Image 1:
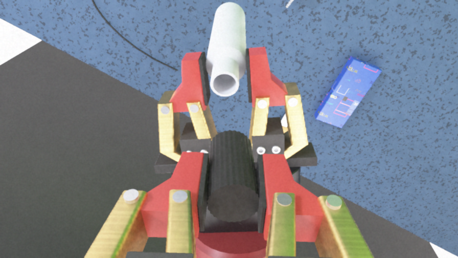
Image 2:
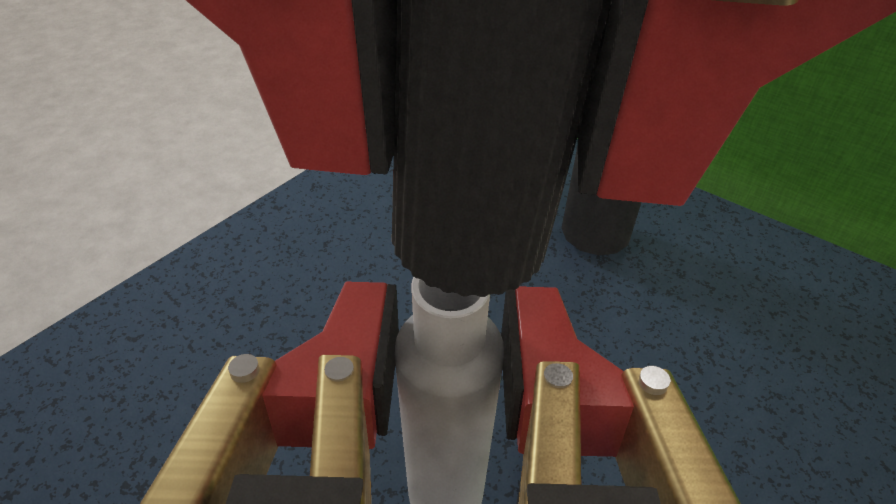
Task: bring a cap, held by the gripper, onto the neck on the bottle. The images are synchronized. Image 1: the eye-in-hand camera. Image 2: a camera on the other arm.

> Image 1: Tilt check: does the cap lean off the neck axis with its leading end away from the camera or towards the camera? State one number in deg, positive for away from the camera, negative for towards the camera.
5
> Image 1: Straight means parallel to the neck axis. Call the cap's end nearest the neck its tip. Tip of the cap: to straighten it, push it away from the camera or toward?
Toward
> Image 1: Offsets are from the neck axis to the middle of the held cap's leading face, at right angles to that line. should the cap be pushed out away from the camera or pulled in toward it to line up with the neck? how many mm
pulled in toward the camera, 14.5 mm
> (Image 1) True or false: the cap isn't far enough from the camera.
False
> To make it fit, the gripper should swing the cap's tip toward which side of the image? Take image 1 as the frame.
Right
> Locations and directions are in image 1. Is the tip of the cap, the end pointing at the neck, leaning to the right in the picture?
No
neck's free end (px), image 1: (224, 84)
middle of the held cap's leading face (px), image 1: (230, 147)
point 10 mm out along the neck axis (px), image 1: (223, 96)
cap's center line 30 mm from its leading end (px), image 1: (233, 200)
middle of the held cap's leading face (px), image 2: (468, 239)
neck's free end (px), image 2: (451, 284)
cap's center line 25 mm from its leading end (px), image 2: (498, 32)
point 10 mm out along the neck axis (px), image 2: (452, 244)
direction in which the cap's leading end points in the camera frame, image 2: [-0.08, 0.72, 0.69]
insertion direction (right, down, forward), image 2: [-0.01, 0.66, 0.75]
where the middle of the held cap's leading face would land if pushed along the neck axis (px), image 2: (462, 362)
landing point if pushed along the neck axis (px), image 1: (231, 110)
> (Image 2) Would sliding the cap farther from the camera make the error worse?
No
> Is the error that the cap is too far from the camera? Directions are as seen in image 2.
No
